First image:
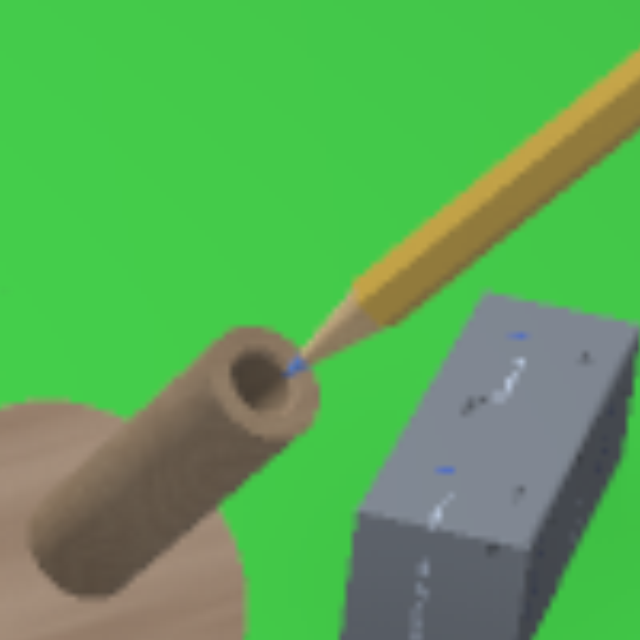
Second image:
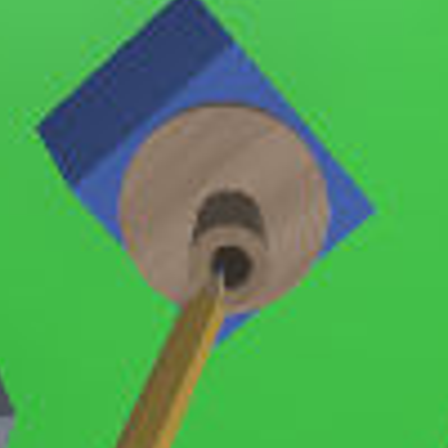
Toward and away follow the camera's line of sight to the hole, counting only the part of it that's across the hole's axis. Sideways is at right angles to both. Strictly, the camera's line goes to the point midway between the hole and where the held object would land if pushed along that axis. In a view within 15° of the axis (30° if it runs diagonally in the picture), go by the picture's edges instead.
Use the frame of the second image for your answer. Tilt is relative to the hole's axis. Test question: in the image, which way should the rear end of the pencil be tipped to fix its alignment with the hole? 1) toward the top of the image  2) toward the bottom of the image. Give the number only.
1

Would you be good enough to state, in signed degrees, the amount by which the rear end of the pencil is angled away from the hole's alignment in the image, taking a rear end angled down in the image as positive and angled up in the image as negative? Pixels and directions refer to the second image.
+16.3°

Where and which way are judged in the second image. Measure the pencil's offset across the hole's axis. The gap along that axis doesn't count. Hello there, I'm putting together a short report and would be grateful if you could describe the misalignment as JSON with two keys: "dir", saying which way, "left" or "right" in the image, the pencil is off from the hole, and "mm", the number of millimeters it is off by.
{"dir": "left", "mm": 1.3}

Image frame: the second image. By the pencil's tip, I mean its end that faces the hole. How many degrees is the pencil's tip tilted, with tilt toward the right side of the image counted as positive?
11.4°

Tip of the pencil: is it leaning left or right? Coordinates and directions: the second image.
Right.

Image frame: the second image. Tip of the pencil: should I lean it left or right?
Left.
